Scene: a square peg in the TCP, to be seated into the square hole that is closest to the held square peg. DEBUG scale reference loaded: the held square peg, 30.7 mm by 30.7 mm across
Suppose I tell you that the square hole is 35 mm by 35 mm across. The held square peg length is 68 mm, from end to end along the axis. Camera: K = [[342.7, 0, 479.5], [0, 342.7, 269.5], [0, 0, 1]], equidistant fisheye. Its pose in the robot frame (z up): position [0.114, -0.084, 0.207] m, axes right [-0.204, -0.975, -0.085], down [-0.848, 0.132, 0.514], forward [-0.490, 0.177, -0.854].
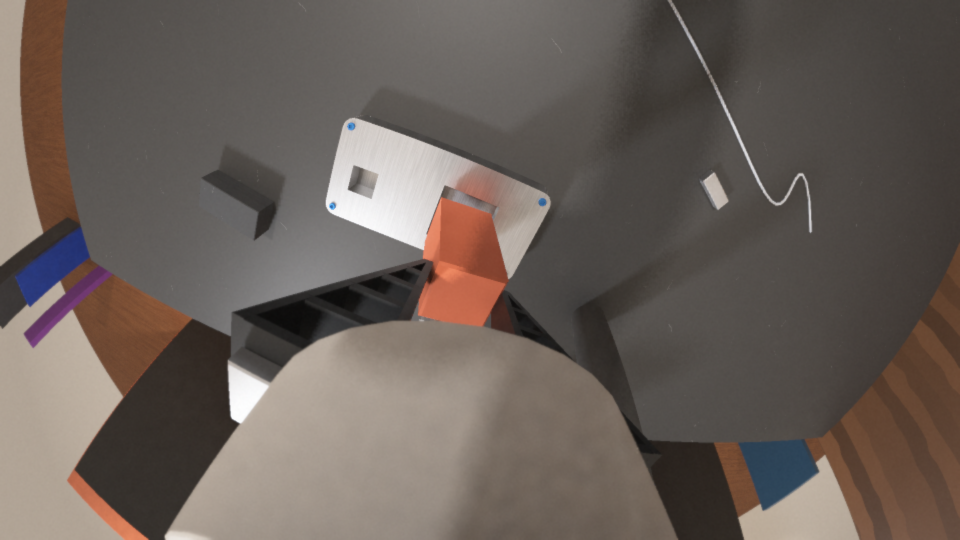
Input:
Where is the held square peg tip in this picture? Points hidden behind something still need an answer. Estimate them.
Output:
x=457, y=226
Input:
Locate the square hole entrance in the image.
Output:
x=461, y=221
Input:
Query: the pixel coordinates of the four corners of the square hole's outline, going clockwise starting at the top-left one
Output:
x=444, y=184, x=499, y=207, x=477, y=254, x=426, y=234
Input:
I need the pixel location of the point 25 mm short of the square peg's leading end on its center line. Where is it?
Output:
x=458, y=248
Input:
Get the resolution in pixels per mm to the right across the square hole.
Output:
1.6
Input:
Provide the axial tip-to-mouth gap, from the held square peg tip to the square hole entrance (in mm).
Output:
5.5
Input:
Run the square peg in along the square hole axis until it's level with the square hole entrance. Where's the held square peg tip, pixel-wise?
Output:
x=458, y=223
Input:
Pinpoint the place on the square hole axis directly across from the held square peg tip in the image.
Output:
x=460, y=224
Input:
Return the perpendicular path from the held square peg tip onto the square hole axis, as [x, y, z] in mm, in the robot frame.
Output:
[1.1, -2.2, 0.0]
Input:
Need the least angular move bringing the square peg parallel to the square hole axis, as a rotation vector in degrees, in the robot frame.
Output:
[-9, 6, 0]
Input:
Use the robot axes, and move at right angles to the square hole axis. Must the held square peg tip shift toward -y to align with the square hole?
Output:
yes
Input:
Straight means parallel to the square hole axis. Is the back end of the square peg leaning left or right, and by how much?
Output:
Right, 10°
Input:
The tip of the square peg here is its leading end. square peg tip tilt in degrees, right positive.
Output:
-10
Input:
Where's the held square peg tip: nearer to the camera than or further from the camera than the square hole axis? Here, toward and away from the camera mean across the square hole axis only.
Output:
further
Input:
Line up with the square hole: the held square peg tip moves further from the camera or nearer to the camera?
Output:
nearer
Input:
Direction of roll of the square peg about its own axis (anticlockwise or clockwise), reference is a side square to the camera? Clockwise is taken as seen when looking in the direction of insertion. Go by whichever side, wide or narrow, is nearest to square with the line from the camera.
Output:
clockwise
